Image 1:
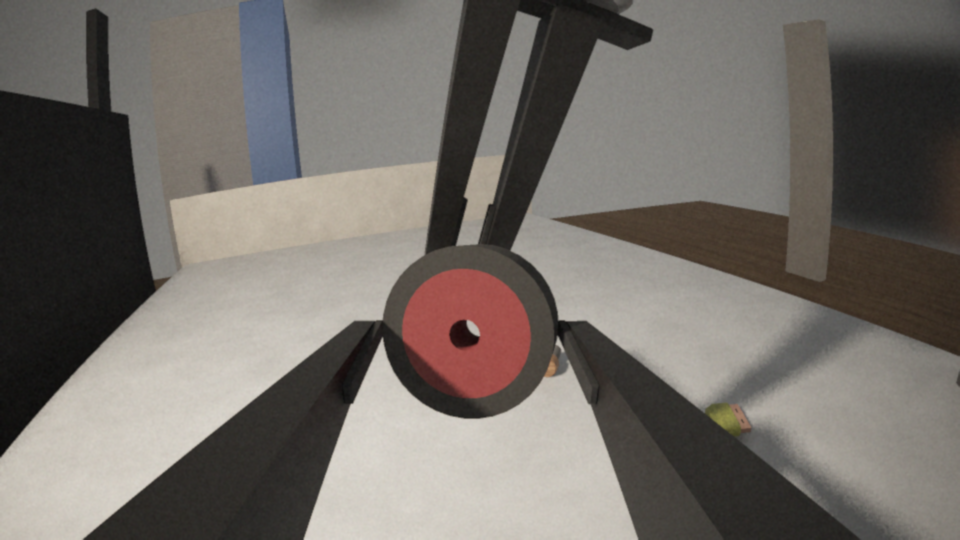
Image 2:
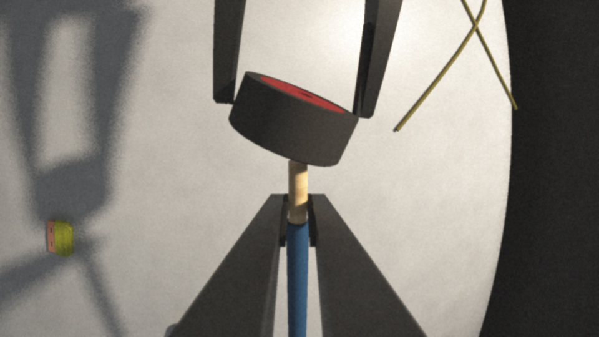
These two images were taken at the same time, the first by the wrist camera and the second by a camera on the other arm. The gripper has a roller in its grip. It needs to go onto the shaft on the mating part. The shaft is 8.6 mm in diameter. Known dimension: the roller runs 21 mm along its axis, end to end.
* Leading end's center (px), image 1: [480, 322]
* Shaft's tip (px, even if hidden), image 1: [460, 305]
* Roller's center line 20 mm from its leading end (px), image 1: [465, 334]
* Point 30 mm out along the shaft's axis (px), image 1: [471, 337]
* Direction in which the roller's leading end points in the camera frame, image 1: [0.23, -0.07, 0.97]
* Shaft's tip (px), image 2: [297, 161]
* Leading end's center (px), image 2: [284, 138]
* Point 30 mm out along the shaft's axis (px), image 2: [298, 91]
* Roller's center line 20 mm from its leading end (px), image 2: [302, 95]
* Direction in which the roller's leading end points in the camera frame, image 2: [-0.38, 0.87, 0.32]
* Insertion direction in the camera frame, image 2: [0.00, 0.96, 0.28]
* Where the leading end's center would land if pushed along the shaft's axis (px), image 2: [284, 160]
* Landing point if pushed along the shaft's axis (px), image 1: [476, 313]
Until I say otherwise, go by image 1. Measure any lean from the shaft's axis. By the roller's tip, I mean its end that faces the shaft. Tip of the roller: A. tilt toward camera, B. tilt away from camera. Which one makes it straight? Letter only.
A
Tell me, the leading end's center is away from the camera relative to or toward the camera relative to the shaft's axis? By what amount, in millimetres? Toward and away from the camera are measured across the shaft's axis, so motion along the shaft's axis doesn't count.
Away, 4.5 mm
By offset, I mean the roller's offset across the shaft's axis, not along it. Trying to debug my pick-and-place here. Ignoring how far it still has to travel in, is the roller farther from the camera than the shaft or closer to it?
Farther
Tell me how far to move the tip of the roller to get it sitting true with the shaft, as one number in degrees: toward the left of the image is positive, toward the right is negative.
16°
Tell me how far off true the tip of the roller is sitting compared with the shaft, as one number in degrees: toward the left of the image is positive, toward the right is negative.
-16°
